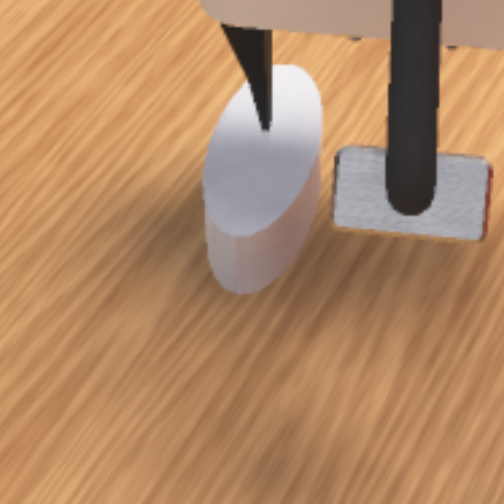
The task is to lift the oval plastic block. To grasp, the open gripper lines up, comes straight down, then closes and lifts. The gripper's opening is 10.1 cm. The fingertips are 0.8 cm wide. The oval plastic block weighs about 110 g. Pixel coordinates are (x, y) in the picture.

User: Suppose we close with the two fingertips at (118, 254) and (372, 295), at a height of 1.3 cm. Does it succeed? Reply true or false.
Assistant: false
